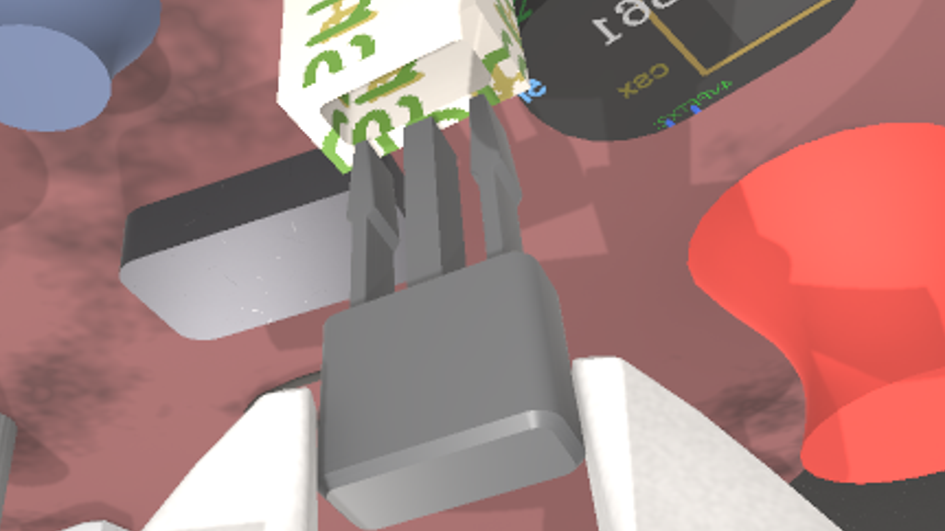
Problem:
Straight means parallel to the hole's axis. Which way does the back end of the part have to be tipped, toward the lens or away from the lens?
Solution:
Away from the lens

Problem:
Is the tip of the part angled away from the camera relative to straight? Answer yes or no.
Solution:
yes

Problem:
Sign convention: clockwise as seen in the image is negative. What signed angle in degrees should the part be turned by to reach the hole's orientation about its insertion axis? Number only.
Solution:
4

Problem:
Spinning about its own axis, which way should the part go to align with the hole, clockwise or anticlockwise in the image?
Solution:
It should go anticlockwise.

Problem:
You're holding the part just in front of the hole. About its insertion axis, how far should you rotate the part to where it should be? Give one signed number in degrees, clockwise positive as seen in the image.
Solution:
-4°

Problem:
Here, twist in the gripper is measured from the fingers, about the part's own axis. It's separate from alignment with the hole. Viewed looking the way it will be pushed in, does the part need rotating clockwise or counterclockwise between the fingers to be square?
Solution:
clockwise

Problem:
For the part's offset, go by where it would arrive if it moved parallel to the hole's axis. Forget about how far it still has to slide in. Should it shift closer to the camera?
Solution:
Yes

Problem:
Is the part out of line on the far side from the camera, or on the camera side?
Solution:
On the far side from the camera, 5.7 mm.

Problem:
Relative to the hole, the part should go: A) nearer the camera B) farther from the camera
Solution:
A

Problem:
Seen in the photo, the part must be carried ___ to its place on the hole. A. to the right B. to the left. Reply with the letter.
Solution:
B

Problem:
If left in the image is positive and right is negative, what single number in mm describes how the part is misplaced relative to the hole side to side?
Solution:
-2.5 mm

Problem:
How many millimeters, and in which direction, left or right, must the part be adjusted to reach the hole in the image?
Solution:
2.5 mm, left
